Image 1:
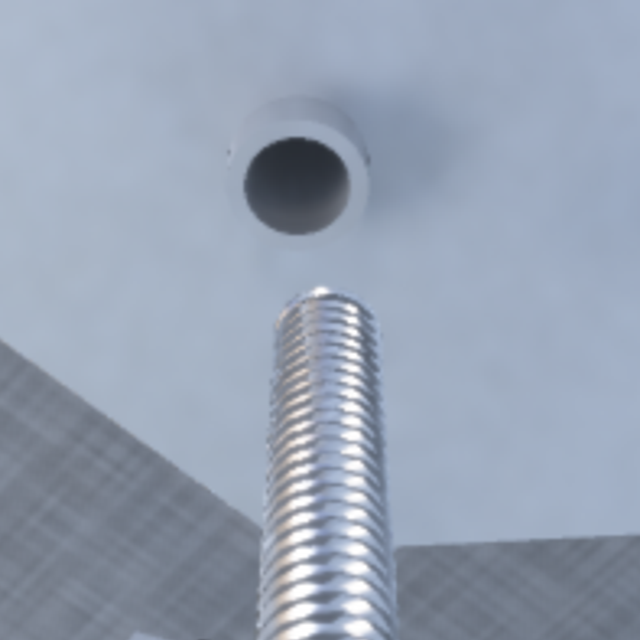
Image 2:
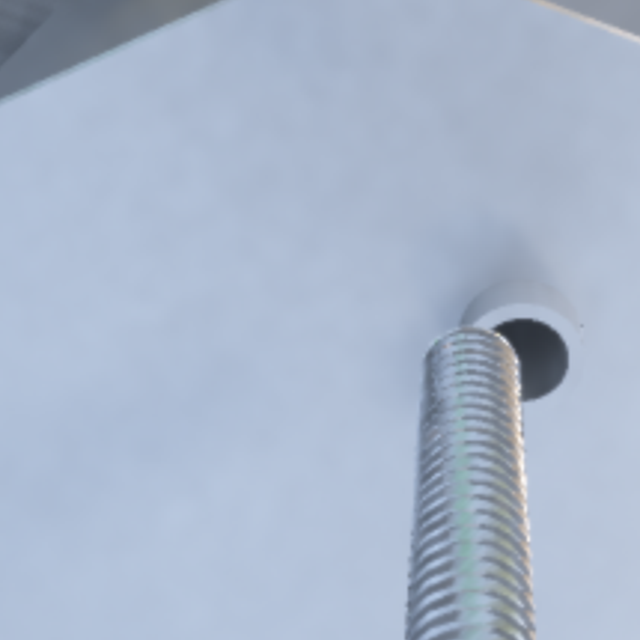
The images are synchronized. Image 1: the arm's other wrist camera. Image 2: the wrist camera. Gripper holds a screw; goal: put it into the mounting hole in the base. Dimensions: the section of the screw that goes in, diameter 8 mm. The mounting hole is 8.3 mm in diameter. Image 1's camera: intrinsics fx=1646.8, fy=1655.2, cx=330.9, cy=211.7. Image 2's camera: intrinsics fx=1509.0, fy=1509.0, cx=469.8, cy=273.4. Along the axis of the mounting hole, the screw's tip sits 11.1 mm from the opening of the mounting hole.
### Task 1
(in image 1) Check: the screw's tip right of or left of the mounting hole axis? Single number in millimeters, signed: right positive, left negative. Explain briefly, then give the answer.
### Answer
Tip at (327, 331), mounting hole at (297, 186)
Gap along the axis ≈ 11.1 mm
Pushed straight in, it lands at (328, 263)
Its miss has a component of 32.6 px right
Scale that way ≈ 12.69 px/mm
Offset = 32.6 / 12.69 = 2.6 mm
So: 2.6
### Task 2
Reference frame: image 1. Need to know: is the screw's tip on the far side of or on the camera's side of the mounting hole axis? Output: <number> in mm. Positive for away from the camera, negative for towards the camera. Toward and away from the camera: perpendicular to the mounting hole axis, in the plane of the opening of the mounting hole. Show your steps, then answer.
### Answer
Image 1: tip at (327, 331), mounting hole at (297, 186)
Image 2: tip at (470, 367), mounting hole at (521, 360)
Let g be the gap along the axis, d the offset away from image 1's camera, and s the offset to the right in image 1
s ≈ 2.6 mm
In image 1 it looks 10.5 mm out along the axis: 0.41 g + 0.91 d - 0.02 s = 10.5
In image 2 it looks 0.3 mm out along the axis: 0.47 g - 0.85 d + 0.22 s = 0.3
Solving: g = 11.2 mm, d = 6.5 mm
So: 6.5
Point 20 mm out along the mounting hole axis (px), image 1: (291, 309)
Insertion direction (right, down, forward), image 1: [0.00, -0.42, 0.91]
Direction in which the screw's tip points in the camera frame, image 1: [0.00, -0.42, 0.91]
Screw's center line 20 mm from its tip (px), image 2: (470, 508)
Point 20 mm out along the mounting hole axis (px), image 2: (530, 485)
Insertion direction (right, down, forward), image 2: [0.00, -0.42, 0.91]
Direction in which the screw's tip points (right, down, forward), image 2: [0.00, -0.42, 0.91]
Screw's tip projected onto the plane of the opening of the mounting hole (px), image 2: (470, 305)
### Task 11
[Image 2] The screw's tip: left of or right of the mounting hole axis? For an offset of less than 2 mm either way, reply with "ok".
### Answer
Left
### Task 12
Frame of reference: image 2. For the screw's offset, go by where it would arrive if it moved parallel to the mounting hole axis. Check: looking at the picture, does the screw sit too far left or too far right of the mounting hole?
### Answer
Too far left
